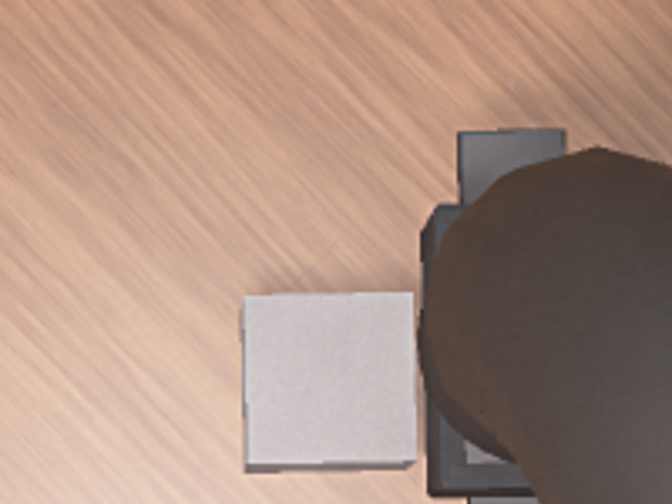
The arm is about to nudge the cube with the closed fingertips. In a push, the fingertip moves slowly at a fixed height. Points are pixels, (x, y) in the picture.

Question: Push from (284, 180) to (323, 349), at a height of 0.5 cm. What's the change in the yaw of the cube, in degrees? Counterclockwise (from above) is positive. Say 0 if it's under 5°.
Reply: 0
